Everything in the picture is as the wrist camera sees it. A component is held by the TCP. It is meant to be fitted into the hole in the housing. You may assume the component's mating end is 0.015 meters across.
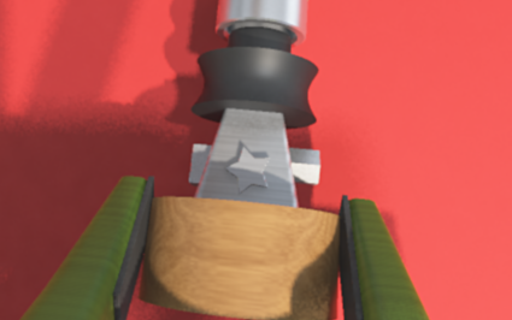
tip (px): (260, 37)
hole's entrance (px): (260, 35)
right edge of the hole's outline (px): (294, 38)
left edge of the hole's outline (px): (226, 33)
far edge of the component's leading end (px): (259, 47)
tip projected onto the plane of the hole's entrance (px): (260, 36)
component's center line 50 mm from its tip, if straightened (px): (240, 270)
